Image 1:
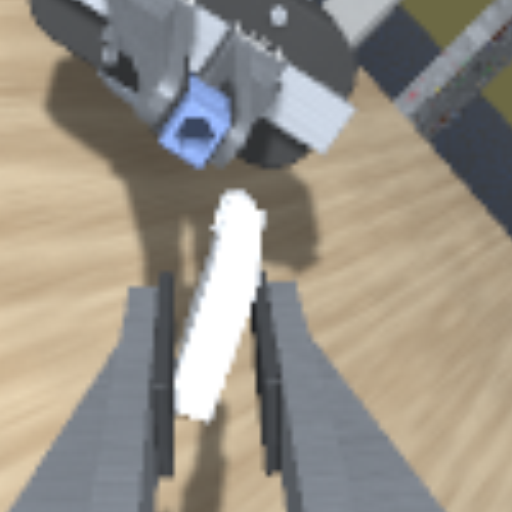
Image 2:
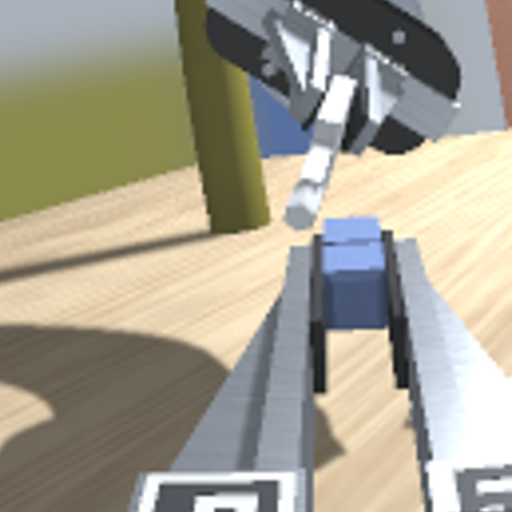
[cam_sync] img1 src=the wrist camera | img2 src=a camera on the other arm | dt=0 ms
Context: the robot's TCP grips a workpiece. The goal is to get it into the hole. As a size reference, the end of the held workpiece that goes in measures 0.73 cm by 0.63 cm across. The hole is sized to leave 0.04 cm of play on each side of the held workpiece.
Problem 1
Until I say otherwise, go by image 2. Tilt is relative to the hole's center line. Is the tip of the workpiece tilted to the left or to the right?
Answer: The tip is tilted to the left.

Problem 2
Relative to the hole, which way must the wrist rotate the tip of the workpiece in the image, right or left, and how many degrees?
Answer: Right, 7 degrees

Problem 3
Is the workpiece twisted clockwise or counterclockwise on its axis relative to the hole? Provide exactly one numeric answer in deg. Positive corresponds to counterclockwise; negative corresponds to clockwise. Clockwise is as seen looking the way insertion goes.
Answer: 16

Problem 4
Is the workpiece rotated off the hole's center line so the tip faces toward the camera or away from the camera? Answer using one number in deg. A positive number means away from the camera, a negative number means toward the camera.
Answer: 3

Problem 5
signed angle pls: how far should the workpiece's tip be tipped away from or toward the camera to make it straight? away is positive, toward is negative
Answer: -3°

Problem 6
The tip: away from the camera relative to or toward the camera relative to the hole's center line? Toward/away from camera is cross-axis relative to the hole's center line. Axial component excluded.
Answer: away

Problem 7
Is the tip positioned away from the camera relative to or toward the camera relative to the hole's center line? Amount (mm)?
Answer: away, 3.3 mm

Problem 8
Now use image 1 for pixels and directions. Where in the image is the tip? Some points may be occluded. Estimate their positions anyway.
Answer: [236, 206]

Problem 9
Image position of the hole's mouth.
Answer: [195, 135]

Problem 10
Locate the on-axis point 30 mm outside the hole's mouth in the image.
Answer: [195, 183]

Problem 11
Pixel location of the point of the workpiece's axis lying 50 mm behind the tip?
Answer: [220, 291]

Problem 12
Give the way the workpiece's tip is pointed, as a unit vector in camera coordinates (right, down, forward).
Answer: [0.07, -0.16, 0.98]

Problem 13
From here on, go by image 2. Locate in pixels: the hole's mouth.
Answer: [352, 243]

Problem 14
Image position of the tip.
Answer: [299, 218]

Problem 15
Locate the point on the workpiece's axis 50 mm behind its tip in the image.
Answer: [328, 137]

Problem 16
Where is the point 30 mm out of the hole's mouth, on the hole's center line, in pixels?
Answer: [349, 187]

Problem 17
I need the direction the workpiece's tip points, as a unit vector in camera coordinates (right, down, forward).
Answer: [-0.11, 0.27, -0.96]

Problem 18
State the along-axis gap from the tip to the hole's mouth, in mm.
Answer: 20.1 mm

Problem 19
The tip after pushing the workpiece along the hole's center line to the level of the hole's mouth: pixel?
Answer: [295, 259]

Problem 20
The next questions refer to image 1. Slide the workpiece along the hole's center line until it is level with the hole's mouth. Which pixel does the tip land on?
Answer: [232, 172]
